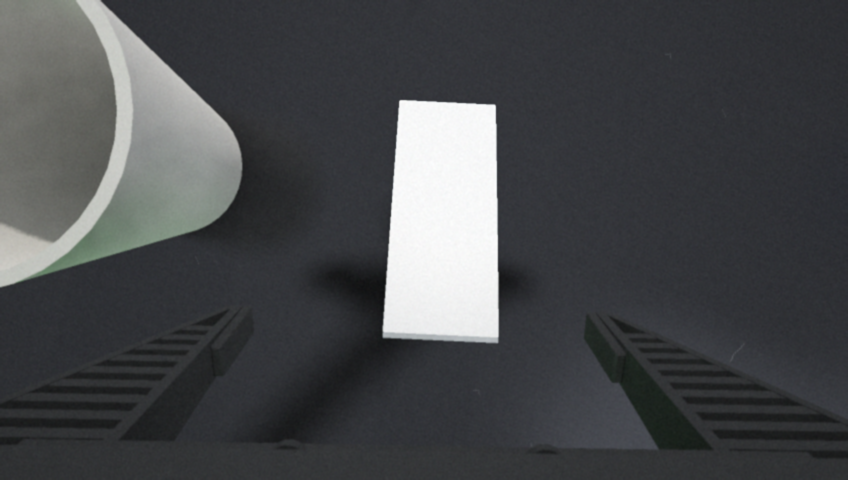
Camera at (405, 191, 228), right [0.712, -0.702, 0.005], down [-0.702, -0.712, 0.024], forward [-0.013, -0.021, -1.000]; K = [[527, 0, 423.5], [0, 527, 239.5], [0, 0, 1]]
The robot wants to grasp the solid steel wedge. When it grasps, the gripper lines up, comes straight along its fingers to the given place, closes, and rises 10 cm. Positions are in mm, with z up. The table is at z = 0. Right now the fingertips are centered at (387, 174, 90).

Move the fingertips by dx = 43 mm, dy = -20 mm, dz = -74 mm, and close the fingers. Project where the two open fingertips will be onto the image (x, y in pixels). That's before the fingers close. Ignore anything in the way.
(423, 248) and (639, 252)

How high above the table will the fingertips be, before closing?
16 mm

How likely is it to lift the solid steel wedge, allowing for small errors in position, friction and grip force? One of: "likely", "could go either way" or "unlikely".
unlikely

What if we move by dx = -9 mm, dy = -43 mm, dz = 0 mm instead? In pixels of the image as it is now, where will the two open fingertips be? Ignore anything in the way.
(345, 456) and (673, 461)

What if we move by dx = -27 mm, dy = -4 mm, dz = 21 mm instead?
(151, 433) and (539, 439)

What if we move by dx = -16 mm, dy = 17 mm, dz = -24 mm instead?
(201, 301) and (483, 306)

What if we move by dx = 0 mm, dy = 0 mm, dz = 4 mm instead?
(248, 322) and (589, 328)

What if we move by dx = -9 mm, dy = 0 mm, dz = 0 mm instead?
(228, 343) and (559, 349)

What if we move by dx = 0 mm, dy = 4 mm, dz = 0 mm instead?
(243, 308) and (574, 314)

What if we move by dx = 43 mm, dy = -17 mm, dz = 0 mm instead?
(413, 249) and (744, 255)
